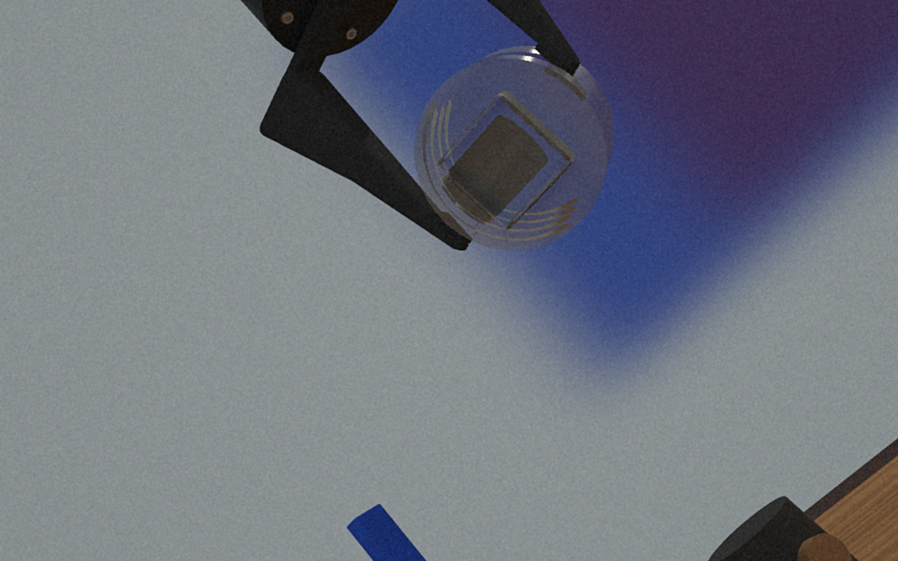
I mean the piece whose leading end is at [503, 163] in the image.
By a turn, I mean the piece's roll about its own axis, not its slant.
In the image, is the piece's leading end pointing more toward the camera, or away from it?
toward
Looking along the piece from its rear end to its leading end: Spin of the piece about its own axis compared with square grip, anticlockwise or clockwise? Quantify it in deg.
anticlockwise, 11°
